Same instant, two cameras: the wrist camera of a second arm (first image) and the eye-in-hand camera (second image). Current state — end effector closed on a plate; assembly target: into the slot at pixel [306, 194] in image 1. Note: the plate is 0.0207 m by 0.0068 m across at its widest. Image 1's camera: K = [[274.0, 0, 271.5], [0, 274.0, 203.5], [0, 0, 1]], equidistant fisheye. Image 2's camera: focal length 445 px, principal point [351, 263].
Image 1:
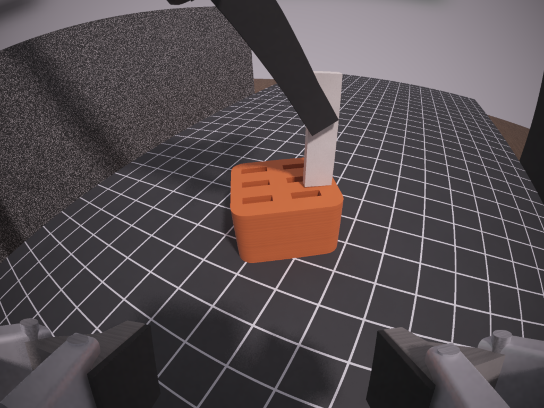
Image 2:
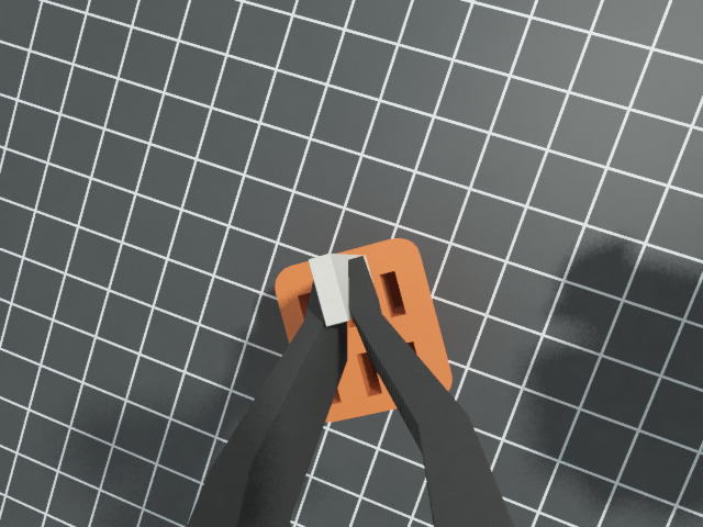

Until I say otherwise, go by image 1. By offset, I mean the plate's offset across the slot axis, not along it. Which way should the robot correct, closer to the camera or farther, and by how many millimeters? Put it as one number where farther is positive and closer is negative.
-13.4 mm
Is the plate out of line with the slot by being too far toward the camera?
No
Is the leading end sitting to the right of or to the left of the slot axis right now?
Right
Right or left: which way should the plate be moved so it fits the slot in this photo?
left
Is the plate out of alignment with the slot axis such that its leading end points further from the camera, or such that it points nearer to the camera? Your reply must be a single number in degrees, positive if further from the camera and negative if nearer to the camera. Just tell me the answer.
-1
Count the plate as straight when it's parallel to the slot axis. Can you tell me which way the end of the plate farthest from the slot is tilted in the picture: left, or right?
Right
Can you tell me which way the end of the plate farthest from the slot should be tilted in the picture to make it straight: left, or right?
Left
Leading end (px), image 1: [317, 183]
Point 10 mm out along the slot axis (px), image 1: [306, 182]
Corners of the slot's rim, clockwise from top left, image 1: [290, 192], [319, 189], [321, 195], [292, 198]
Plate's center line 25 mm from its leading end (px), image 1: [319, 154]
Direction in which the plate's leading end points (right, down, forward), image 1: [0.01, 0.80, 0.59]
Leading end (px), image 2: [364, 278]
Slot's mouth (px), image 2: [392, 294]
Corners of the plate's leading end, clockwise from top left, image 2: [352, 259], [365, 255], [377, 297], [363, 300]
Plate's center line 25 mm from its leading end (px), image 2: [357, 280]
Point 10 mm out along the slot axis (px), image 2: [391, 297]
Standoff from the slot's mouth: 0.6 mm
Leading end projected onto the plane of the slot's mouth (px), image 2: [364, 278]
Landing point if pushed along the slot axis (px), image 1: [317, 184]
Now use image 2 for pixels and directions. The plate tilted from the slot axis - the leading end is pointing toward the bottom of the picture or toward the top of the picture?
Down
